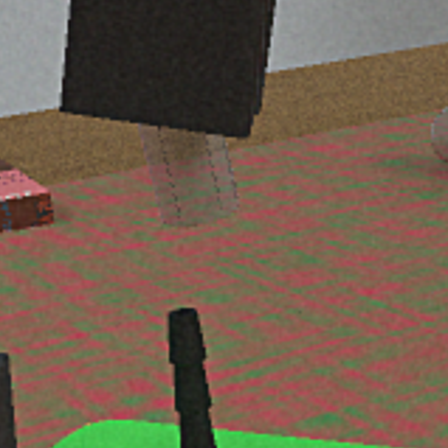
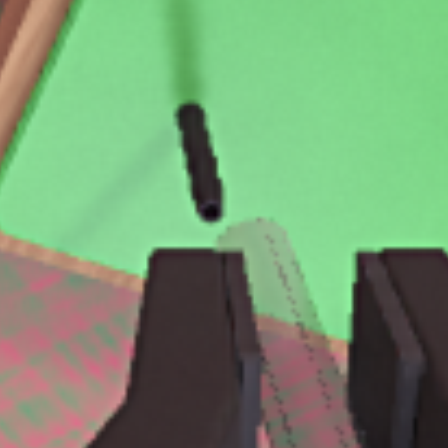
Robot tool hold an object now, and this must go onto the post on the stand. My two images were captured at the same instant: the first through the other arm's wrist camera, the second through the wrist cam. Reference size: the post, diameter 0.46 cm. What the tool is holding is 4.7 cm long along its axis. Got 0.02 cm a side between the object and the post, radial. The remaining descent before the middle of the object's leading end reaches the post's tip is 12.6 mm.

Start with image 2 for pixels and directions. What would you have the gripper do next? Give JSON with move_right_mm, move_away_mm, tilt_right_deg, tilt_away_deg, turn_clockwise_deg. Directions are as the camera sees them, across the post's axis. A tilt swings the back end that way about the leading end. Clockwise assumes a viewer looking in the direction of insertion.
{"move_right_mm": -3.7, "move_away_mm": 3.0, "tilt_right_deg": -3, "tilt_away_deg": -7, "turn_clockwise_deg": 0}
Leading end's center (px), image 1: (200, 213)
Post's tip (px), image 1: (182, 312)
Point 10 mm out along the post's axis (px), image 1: (173, 231)
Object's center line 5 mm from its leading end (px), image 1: (191, 172)
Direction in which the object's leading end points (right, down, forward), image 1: [0.19, 0.91, 0.38]
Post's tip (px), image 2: (211, 212)
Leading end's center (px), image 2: (250, 245)
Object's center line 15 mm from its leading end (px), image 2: (282, 339)
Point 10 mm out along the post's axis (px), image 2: (221, 259)
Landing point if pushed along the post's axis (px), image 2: (235, 186)
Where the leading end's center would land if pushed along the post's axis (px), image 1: (212, 318)
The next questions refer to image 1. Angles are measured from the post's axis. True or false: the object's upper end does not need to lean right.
false
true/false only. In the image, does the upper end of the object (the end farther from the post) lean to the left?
true
